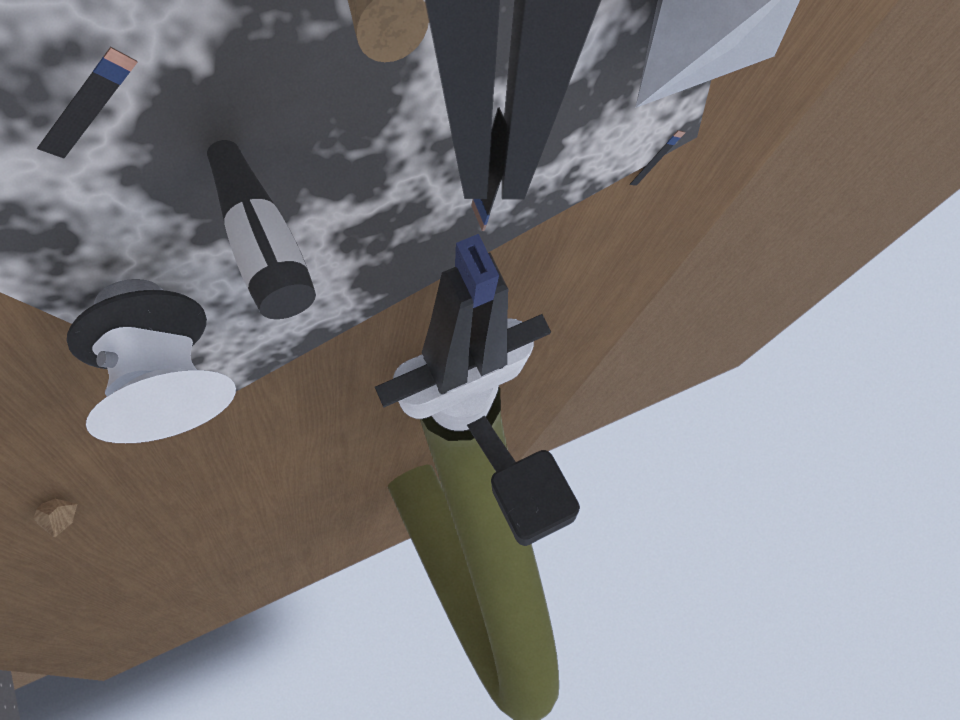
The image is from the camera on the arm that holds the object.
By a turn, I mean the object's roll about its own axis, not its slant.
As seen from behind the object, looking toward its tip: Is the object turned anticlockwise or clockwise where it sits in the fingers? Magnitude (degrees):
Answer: 22° anticlockwise
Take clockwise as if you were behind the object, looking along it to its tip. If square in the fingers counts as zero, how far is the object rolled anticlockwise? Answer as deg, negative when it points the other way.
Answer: 22
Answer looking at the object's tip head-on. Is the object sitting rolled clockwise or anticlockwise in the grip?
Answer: clockwise
